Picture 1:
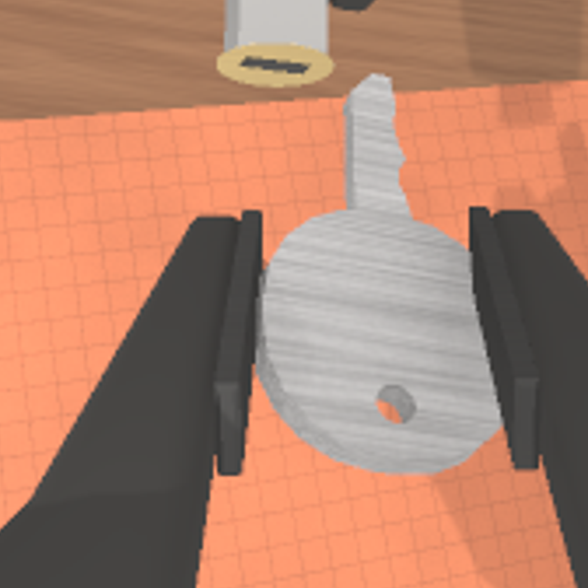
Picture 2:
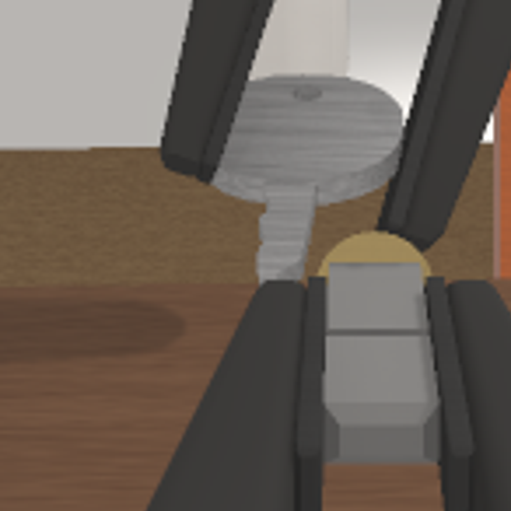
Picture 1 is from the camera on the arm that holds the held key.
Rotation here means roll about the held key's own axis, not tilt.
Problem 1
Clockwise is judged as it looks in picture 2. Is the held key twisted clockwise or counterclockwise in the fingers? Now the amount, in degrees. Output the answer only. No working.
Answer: Counterclockwise, 20.4°
